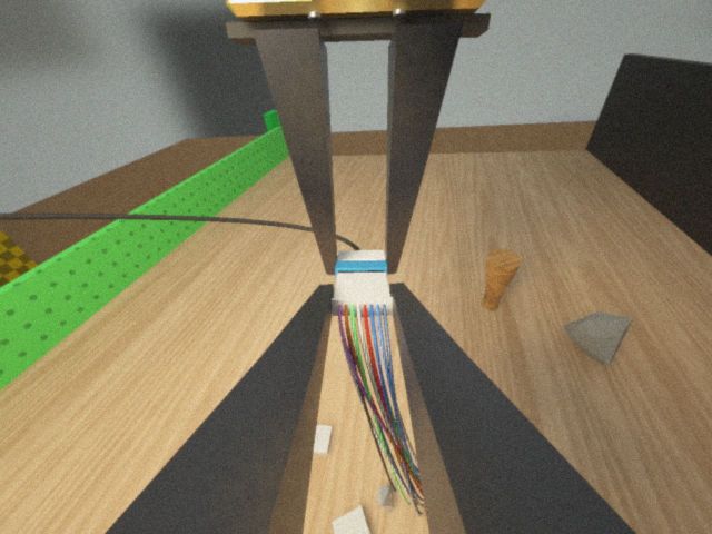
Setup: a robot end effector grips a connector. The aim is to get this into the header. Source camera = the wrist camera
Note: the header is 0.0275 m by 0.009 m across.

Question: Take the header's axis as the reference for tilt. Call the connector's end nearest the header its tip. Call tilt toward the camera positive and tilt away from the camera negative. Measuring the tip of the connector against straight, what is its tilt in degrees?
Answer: +2°
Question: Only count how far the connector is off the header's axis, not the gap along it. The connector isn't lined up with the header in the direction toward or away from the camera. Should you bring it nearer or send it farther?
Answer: Farther
